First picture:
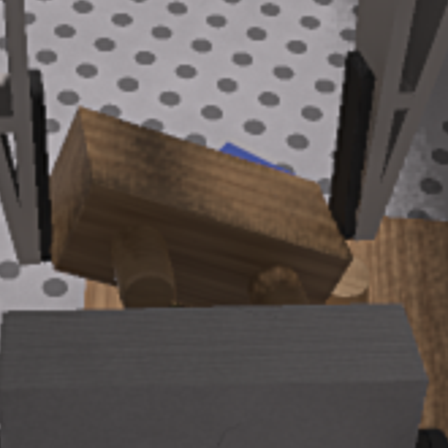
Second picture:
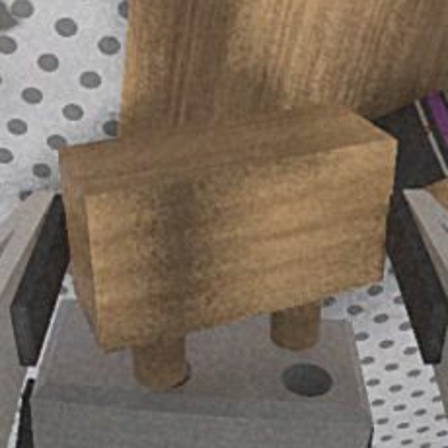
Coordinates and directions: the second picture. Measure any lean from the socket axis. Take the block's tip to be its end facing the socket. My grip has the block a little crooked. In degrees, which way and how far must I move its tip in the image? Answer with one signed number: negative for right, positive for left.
6°
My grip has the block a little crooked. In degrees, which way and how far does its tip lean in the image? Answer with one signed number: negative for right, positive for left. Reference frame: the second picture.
-6°
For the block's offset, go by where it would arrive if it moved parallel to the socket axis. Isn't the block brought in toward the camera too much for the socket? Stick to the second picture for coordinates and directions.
Yes
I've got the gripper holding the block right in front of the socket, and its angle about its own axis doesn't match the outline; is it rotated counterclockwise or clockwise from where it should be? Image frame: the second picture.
It's rotated 23° counterclockwise from where it should be.
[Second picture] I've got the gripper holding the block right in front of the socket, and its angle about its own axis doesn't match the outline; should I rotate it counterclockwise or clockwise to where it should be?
Rotate it 23° clockwise.
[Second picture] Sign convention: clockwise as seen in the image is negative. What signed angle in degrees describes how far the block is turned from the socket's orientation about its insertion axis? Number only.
23
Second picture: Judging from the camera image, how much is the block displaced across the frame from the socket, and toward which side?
1.8 mm toward the left
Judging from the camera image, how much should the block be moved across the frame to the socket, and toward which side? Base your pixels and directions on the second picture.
1.8 mm toward the right
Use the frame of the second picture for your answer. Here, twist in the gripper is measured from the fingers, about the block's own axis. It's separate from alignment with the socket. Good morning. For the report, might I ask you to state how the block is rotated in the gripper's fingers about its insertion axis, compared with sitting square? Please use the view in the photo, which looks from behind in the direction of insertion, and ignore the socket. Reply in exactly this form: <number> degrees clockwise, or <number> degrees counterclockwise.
23 degrees counterclockwise
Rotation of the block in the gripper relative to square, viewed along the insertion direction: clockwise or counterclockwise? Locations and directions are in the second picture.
Counterclockwise
